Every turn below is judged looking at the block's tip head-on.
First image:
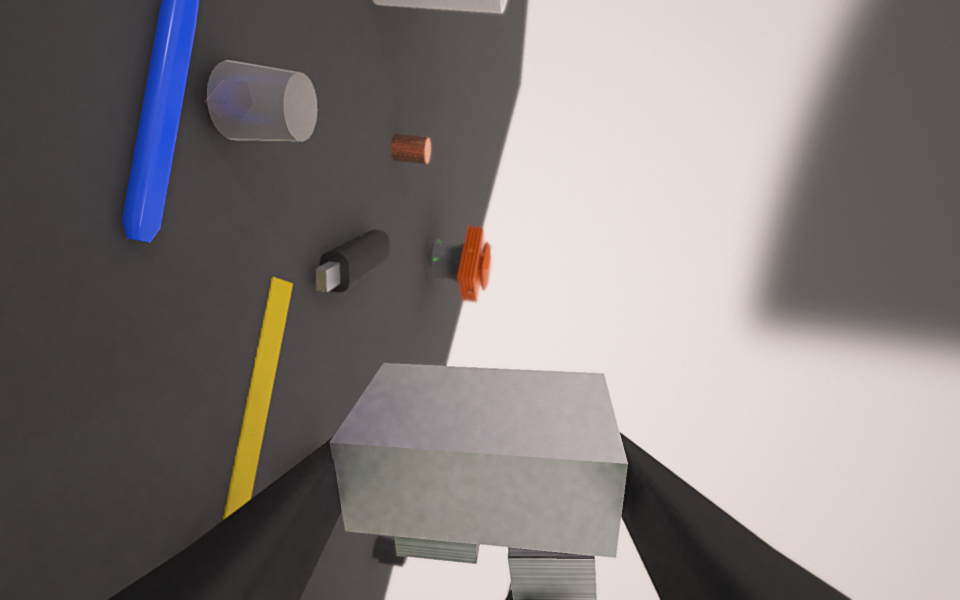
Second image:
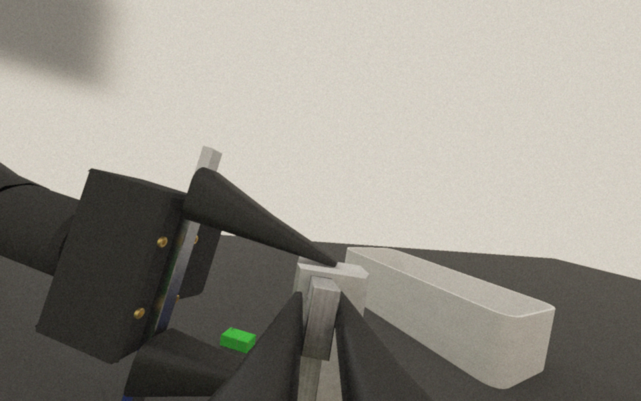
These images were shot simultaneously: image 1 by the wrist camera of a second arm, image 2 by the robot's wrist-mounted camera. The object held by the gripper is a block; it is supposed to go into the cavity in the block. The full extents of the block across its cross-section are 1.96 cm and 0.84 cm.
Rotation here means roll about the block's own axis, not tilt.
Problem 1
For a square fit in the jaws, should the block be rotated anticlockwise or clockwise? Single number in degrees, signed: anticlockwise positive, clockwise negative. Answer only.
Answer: -11.2
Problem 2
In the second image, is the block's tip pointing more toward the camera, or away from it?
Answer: Away
